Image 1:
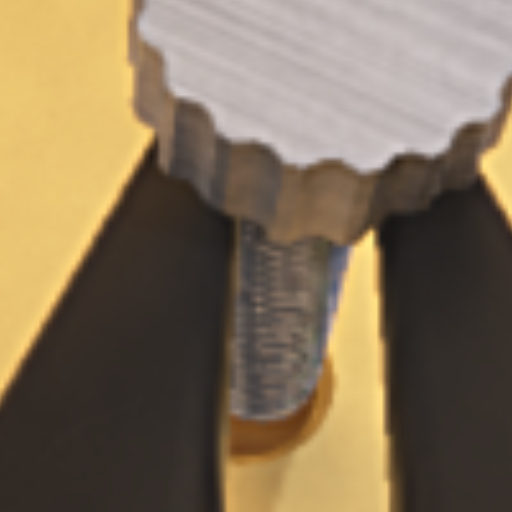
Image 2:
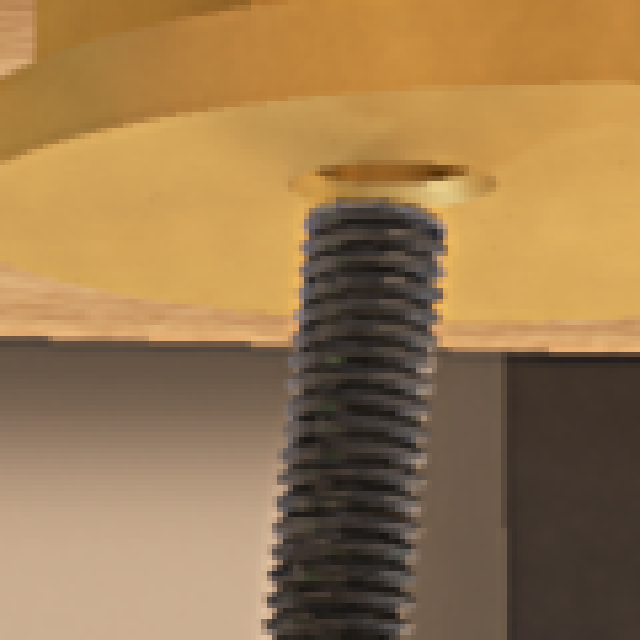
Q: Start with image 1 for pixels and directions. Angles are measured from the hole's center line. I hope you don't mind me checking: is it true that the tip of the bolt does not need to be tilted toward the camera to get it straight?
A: No

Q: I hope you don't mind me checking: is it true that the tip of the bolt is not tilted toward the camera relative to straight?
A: Yes

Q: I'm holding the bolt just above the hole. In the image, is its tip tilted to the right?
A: No

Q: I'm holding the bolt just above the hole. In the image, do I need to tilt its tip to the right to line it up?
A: Yes

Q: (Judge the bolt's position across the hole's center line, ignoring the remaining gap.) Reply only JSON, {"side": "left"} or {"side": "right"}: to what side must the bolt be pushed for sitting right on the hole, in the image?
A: {"side": "left"}
